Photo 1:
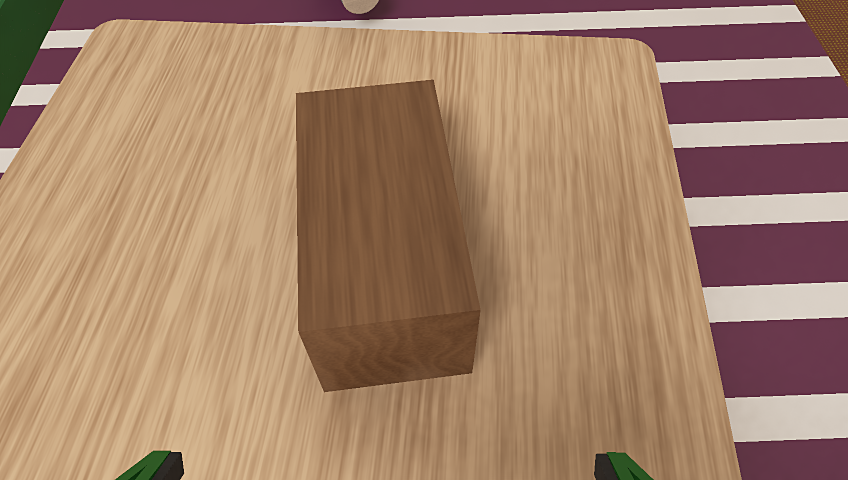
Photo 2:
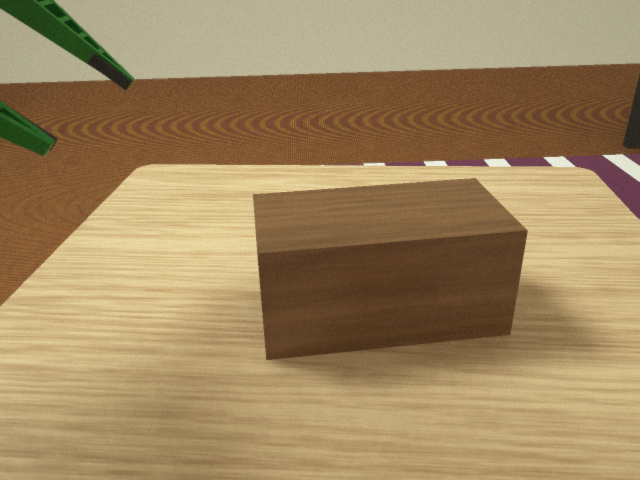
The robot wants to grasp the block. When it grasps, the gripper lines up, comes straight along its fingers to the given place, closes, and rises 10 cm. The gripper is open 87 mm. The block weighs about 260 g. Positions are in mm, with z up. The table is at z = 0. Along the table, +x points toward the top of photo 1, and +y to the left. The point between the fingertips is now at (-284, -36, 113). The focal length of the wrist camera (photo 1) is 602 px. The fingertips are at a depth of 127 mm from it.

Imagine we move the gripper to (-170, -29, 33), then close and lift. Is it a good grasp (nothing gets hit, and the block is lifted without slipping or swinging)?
Yes

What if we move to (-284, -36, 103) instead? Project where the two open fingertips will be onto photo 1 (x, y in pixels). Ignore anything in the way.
(199, 473) and (584, 475)

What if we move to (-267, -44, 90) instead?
(261, 416) and (597, 417)
